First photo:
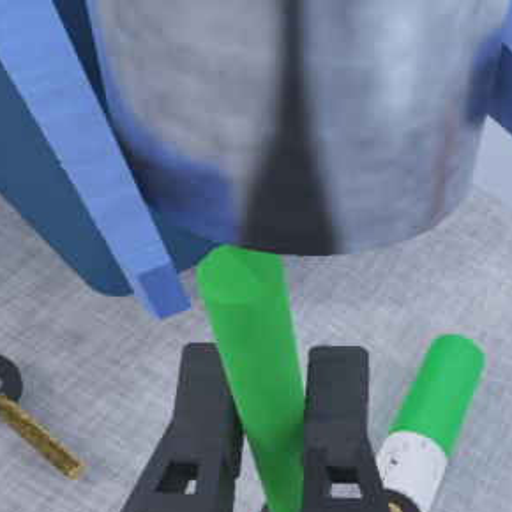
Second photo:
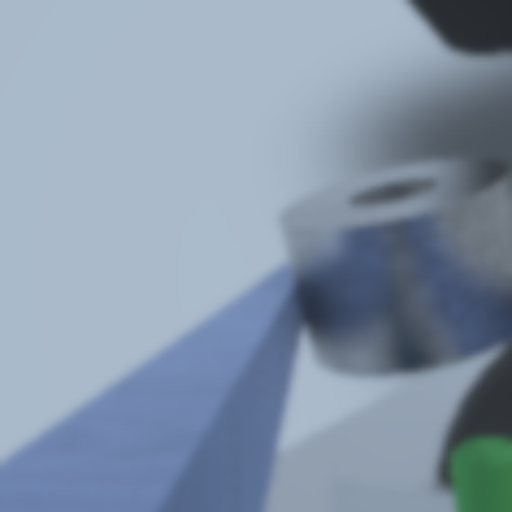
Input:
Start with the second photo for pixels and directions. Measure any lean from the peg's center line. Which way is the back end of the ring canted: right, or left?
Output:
It's canted left.

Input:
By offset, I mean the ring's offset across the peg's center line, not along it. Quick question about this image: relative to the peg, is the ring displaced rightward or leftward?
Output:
It's displaced leftward.

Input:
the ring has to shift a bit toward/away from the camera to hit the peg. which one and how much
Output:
toward, 3.9 mm

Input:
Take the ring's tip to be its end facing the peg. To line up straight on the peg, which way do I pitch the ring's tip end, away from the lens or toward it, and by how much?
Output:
Toward the lens, 3.6°

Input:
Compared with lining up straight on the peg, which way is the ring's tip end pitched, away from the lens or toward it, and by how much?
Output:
Away from the lens, 3.6°

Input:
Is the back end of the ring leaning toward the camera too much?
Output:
Yes
